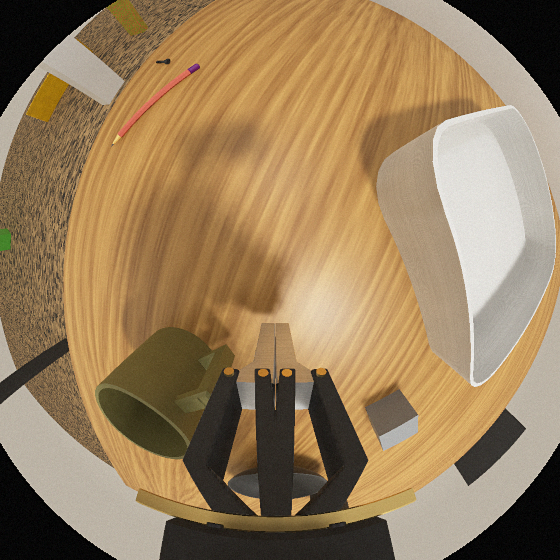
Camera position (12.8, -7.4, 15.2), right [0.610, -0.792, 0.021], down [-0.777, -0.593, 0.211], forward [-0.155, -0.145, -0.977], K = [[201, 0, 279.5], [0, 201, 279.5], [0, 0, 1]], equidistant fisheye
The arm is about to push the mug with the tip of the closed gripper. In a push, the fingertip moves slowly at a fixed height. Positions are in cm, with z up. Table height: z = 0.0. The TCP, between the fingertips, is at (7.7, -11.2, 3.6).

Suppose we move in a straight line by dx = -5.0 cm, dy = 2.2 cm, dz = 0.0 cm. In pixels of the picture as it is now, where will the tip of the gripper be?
(209, 366)

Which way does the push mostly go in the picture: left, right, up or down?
left

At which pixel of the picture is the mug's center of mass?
(170, 384)

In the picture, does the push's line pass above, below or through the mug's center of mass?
Through it

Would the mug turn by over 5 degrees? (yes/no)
no

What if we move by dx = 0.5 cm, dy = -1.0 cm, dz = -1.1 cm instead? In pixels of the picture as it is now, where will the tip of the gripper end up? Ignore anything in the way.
(291, 332)

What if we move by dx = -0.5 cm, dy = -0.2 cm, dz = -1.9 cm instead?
(273, 331)
